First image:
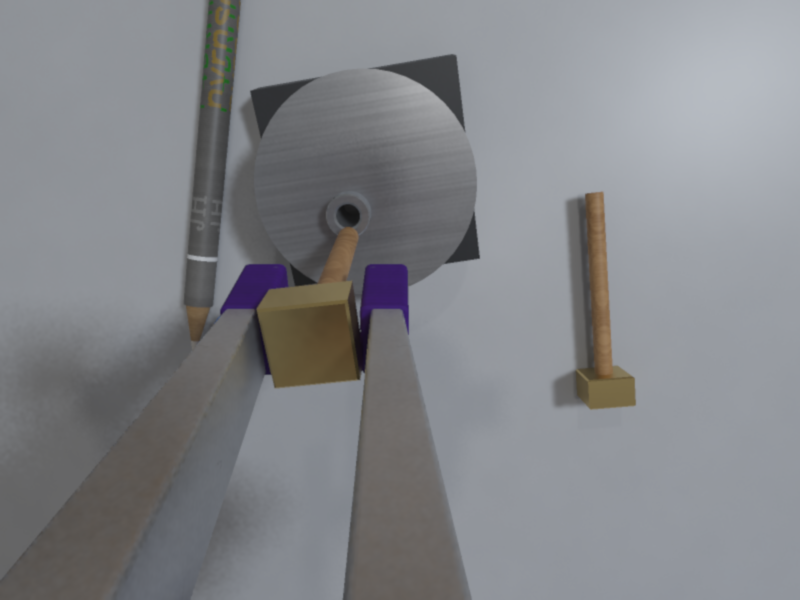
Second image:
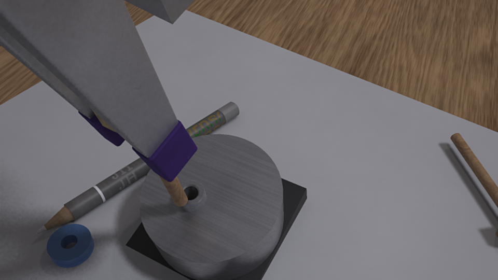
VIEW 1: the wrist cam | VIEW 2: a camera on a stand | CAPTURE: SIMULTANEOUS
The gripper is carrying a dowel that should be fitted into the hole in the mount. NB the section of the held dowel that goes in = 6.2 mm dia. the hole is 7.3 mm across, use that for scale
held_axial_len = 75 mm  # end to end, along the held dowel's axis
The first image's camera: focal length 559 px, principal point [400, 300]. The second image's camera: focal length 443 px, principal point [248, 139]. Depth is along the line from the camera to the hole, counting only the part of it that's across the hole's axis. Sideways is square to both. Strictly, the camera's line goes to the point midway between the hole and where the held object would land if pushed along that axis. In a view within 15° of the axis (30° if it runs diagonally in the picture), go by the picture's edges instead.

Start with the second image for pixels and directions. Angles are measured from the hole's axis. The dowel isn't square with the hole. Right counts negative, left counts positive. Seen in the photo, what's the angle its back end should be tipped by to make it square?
-2°
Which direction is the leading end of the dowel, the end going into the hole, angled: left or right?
right
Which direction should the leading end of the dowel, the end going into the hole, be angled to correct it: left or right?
left
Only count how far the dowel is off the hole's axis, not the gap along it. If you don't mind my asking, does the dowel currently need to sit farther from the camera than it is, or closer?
farther
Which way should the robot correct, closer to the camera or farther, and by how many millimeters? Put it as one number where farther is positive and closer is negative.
+2.9 mm
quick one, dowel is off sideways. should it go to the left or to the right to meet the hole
to the right
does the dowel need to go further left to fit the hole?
no
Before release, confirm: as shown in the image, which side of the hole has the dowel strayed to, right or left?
Left
